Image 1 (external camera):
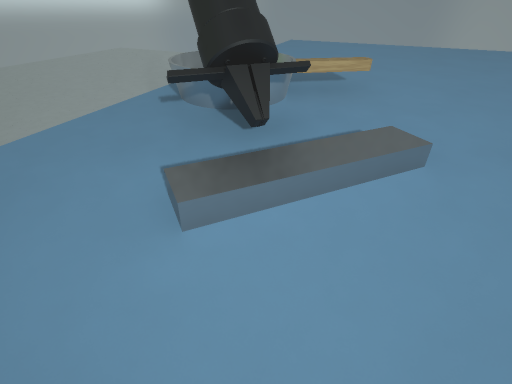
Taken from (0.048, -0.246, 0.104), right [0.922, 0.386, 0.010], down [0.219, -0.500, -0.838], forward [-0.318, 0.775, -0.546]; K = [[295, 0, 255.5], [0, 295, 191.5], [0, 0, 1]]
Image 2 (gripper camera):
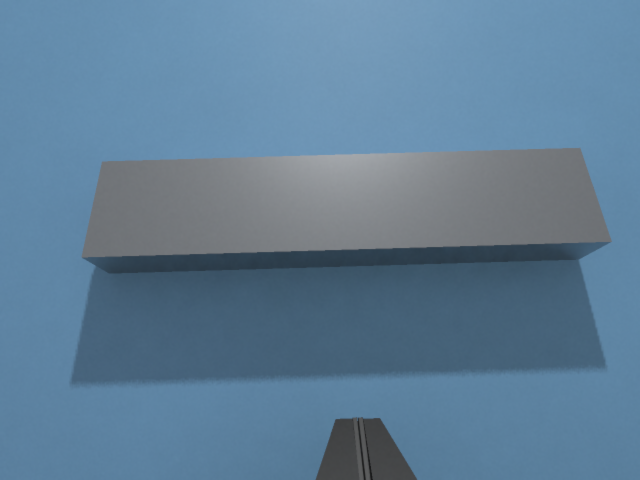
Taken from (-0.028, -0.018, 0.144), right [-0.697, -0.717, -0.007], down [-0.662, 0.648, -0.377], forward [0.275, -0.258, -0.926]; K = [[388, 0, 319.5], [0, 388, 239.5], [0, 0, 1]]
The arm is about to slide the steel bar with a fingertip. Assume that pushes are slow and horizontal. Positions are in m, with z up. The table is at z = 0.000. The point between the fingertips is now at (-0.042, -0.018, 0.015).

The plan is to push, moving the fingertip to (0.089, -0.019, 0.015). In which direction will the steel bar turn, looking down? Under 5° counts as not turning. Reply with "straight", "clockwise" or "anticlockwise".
clockwise

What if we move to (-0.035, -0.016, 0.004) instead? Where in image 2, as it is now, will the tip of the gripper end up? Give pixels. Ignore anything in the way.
(333, 418)

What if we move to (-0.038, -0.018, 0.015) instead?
(347, 422)

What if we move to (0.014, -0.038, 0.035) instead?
(273, 239)

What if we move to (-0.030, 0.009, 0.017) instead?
(260, 476)
